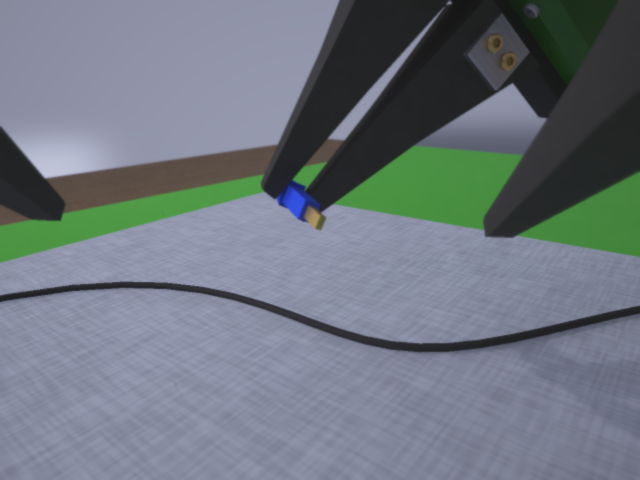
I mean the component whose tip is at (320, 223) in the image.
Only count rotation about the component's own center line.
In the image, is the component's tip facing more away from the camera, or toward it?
toward
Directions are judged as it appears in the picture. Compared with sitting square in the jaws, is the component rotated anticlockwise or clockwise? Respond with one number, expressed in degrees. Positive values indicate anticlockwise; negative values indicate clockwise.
+18
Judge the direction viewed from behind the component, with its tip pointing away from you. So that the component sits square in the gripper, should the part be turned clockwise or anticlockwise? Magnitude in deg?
anticlockwise, 18°
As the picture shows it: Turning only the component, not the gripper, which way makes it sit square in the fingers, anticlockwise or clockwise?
clockwise
